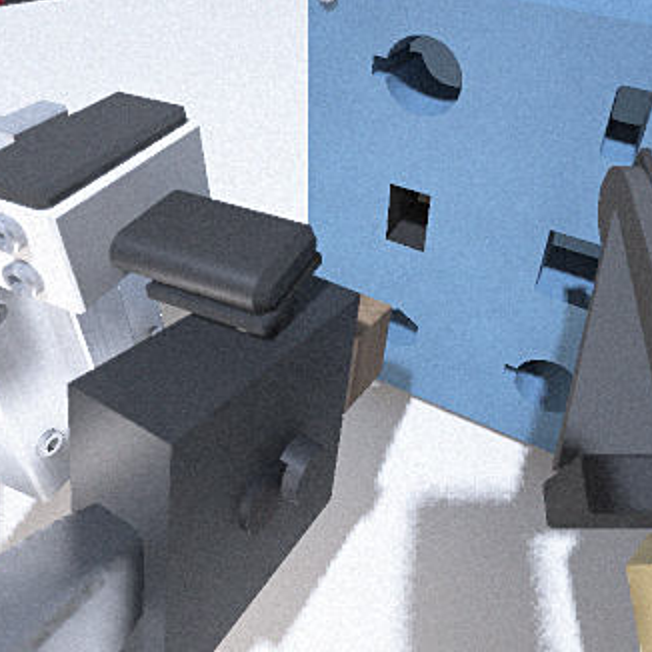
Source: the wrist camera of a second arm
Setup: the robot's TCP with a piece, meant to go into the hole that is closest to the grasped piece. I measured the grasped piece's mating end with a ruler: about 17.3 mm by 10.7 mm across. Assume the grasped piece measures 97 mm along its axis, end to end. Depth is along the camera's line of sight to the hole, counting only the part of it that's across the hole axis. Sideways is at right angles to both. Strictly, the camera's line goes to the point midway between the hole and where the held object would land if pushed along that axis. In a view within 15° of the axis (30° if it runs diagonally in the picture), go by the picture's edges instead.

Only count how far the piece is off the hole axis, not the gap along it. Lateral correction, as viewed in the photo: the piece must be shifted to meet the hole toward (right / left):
Left
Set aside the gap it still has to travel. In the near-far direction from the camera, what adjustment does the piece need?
Move it nearer the camera.
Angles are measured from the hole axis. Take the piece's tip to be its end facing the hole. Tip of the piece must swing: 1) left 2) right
1
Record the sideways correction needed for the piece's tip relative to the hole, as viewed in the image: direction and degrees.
Left, 8.3°
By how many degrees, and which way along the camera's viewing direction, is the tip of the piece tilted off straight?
9.6° away from the camera
